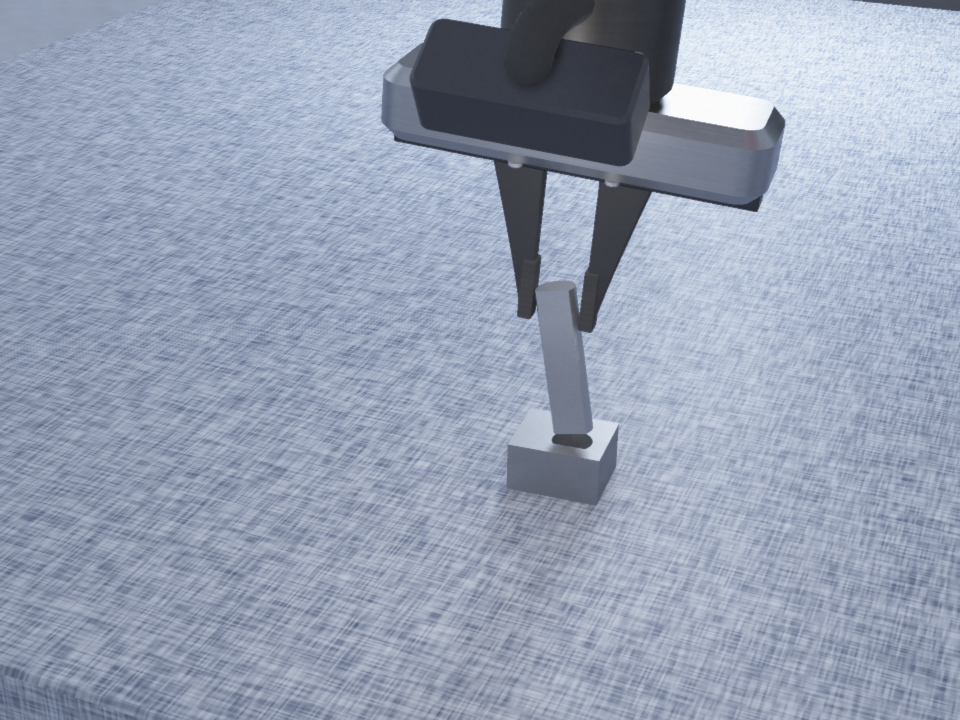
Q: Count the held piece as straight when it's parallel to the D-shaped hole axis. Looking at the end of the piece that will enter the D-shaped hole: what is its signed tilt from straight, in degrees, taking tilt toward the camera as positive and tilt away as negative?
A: 6°

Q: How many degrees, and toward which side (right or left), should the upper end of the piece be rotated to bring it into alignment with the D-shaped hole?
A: 9° to the right

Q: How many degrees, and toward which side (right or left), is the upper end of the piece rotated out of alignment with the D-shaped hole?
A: 9° to the left
